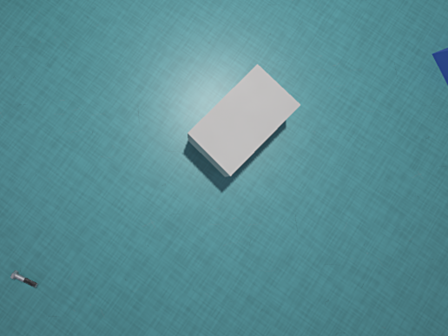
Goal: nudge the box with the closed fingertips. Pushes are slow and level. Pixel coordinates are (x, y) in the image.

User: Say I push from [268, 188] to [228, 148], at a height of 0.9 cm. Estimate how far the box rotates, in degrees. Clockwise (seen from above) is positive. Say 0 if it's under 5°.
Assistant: 35
